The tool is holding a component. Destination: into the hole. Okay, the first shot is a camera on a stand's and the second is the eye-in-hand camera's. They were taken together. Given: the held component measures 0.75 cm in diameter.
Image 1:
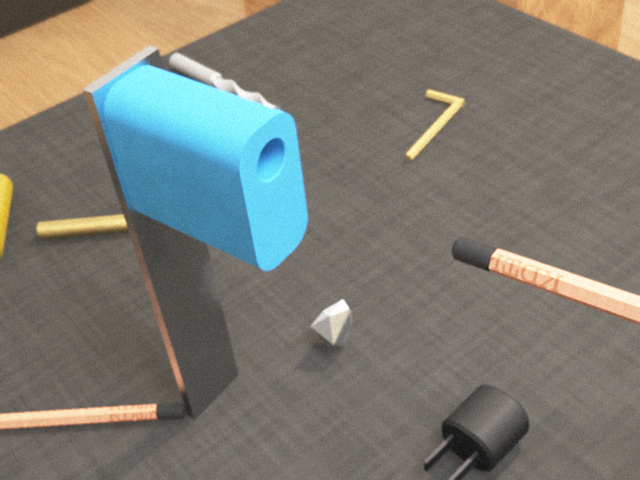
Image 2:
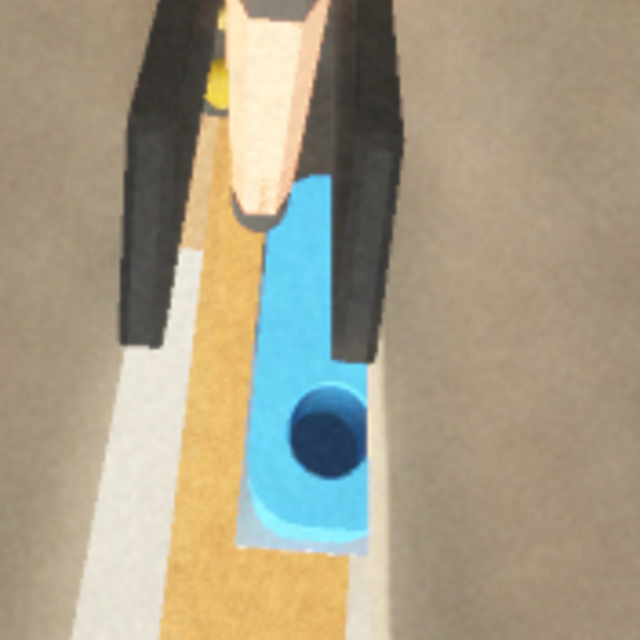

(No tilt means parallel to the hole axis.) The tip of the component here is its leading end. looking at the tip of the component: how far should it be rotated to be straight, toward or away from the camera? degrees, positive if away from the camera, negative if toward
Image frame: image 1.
-4°
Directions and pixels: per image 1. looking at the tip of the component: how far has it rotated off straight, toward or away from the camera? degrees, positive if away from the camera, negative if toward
+4°
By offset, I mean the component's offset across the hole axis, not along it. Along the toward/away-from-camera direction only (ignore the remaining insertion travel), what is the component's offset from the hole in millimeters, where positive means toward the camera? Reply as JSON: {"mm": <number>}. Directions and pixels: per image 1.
{"mm": -24}
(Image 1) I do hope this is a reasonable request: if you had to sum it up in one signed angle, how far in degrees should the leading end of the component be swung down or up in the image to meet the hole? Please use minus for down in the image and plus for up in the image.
+2°
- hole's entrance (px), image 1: (271, 160)
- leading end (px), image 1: (456, 247)
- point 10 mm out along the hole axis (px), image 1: (297, 169)
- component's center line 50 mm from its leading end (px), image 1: (615, 302)
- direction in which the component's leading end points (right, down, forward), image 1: [-0.77, -0.29, 0.56]
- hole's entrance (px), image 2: (330, 430)
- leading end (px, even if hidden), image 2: (259, 204)
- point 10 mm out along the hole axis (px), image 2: (333, 423)
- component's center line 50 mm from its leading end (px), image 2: (267, 116)
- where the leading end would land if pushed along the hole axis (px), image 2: (259, 291)
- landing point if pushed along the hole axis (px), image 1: (304, 187)
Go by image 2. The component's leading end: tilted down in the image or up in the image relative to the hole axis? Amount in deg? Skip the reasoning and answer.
up, 5°
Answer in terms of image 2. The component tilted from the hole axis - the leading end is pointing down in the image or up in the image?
up
